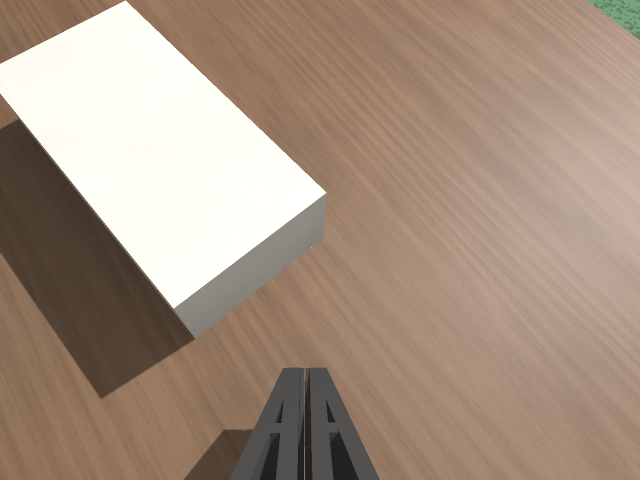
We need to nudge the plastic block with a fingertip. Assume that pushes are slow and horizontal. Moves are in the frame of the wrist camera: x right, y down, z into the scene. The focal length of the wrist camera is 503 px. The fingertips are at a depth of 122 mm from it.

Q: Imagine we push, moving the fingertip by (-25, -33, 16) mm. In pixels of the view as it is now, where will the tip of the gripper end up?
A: (214, 254)

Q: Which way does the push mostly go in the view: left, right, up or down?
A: up

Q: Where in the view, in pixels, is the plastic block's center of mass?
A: (157, 157)

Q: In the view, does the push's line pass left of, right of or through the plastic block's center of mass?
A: Through it

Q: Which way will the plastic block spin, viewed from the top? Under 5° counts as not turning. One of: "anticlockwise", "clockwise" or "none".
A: none

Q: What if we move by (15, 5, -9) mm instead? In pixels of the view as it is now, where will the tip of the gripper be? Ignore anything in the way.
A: (368, 429)

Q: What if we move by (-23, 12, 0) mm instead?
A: (209, 443)

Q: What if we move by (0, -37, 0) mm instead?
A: (304, 240)

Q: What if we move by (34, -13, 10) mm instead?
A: (437, 332)
